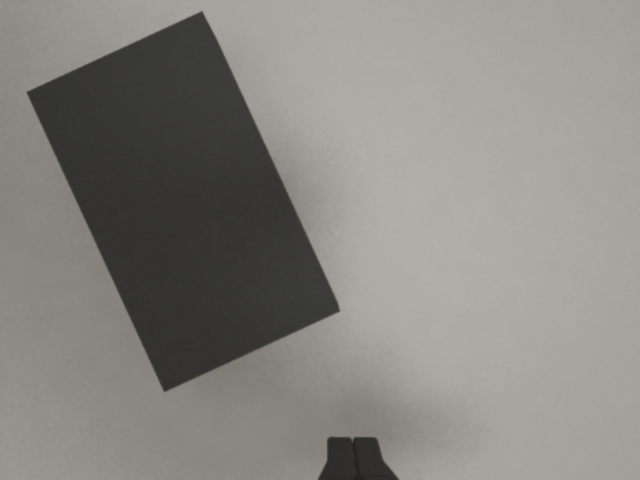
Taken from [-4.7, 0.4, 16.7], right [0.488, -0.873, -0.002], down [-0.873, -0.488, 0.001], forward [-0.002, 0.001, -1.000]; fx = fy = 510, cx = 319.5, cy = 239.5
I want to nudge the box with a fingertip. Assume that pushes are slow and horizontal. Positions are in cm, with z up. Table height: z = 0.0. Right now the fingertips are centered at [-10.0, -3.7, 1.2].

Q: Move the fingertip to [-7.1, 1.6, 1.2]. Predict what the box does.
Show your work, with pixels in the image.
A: The push goes from [352, 457] to [246, 288].
In the image, it goes mostly up.
The center of mass is at [192, 204].
The push's line passes through the center of mass.
Pushing up, through the center of mass, slides it with almost no turn.
Answer: It slides along with almost no turn.
